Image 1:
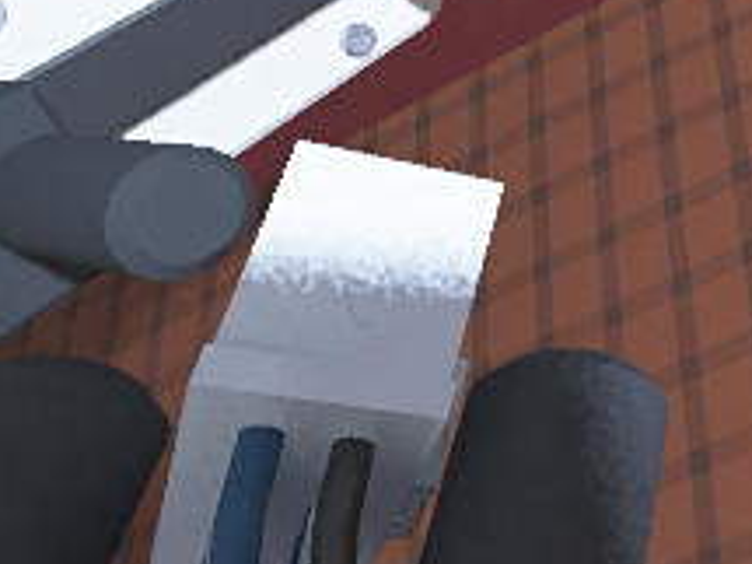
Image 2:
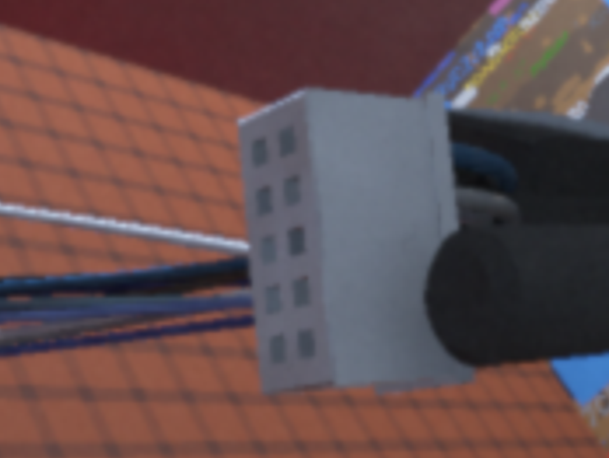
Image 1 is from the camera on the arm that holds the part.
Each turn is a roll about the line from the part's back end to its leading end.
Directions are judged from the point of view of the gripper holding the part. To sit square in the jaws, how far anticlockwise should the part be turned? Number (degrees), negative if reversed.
23.8

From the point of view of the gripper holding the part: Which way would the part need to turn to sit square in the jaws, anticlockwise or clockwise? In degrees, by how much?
23.8 deg anticlockwise

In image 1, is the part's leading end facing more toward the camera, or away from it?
Away

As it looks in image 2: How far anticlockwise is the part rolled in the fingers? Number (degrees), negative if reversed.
23.8
